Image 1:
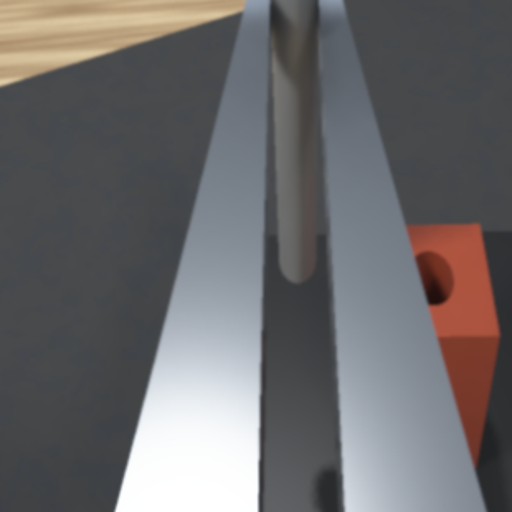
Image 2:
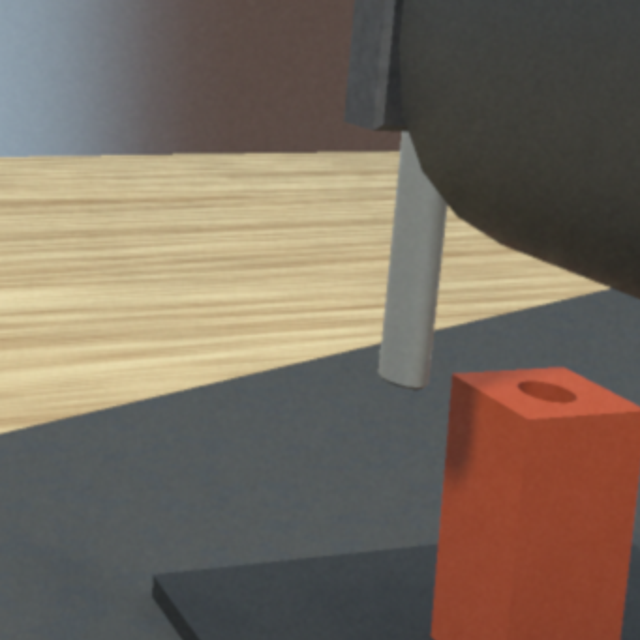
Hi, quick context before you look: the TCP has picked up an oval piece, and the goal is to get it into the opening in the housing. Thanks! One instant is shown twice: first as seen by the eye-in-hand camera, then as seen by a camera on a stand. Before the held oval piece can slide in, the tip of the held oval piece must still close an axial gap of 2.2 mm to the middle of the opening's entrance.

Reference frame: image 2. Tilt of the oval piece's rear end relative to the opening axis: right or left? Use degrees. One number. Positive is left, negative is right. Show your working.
Tip at (402, 381)
20 mm back along its center line: (417, 238)
If it were straight, that would be at (412, 238)
The difference has a component of 4.5 px right
At about 7.42 px/mm, that's 4.5 / 7.42 = 0.6 mm
Its rear end leans asin(0.6 / 20) = 2° that way, so its tip points left
Final answer: -2

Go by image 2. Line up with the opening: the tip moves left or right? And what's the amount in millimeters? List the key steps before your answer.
Tip at (402, 381), opening at (546, 391)
Gap along the axis ≈ 2.2 mm
Pushed straight in, it lands at (401, 396)
Its miss has a component of 144.1 px left
Scale that way ≈ 7.12 px/mm
Offset = 144.1 / 7.12 = 20.2 mm
Final answer: Right, 20.2 mm

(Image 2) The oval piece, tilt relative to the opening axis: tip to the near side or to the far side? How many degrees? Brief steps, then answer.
If it were straight, the oval piece would be seen about 74° from end-on
It's seen about 75° from end-on
Its rear end leans 75 - 74 = 1° to the far side, so its tip points to the near side
Final answer: Near side, 1°

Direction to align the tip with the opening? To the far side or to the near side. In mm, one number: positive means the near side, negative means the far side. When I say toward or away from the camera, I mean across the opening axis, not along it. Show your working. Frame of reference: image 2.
Image 2: tip at (402, 381), opening at (546, 391)
Image 1: tip at (297, 261), opening at (431, 277)
Let g be the gap along the axis, d the offset away from image 2's camera, and s the offset to the right in image 2
s ≈ -20.3 mm
In image 2 it looks -0.5 mm out along the axis: 0.96 g + 0.27 d + 0.01 s = -0.5
In image 1 it looks 0.2 mm out along the axis: 0.62 g + 0.74 d - 0.26 s = 0.2
Solving: g = 2.1 mm, d = -8.6 mm
Final answer: -8.6
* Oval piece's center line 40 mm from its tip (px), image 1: (295, 74)
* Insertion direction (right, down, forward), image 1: [0.04, 0.74, 0.67]
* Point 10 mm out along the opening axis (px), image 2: (553, 324)
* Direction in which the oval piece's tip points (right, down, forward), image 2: [-0.09, 0.96, 0.27]
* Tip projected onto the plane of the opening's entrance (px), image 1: (298, 269)

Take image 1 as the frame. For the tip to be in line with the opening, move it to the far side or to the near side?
Near side

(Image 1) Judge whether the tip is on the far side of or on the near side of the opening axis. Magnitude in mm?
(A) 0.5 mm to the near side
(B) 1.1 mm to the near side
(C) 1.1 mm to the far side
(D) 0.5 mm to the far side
C
